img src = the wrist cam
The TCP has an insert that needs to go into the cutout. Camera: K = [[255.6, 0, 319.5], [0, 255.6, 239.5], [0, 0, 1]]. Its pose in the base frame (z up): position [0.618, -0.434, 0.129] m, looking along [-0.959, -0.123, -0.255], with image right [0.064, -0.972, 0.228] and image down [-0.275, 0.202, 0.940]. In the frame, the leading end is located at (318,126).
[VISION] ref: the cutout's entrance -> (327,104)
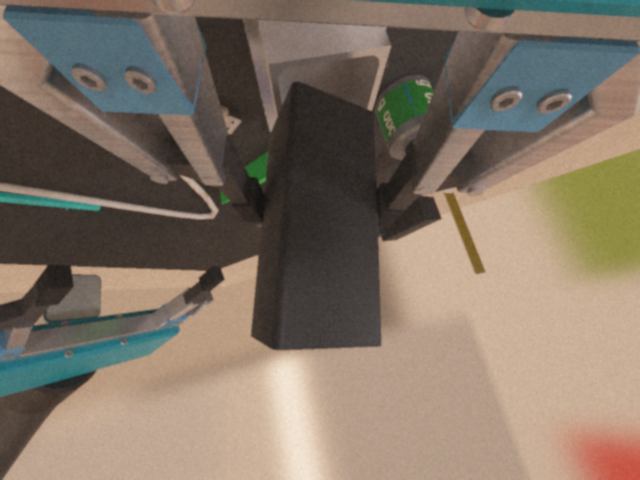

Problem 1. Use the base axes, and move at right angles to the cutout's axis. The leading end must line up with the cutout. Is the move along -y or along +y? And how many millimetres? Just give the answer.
-y, 7 mm
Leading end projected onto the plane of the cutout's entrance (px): (313,107)

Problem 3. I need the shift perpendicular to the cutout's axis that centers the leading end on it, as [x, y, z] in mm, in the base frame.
[0.9, -7.1, 0.0]

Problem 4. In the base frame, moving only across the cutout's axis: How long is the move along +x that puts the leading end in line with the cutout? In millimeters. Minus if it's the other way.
+1

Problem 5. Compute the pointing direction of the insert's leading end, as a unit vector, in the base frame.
[0.02, -0.26, -0.97]
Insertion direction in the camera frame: [-0.23, -0.94, 0.25]
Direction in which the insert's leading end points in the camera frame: [0.03, -0.97, 0.26]

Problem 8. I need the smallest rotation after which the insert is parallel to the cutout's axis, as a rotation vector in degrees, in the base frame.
[15, 1, 0]

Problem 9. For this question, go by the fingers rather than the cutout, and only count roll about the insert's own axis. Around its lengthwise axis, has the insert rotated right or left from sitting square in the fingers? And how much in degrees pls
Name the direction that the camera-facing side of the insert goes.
Right, 23°
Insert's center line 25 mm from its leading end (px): (317,172)

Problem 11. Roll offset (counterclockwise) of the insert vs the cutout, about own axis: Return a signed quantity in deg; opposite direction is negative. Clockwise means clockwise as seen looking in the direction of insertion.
-23

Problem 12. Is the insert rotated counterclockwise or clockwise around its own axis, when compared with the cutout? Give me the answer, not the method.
Clockwise
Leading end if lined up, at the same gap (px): (333,123)
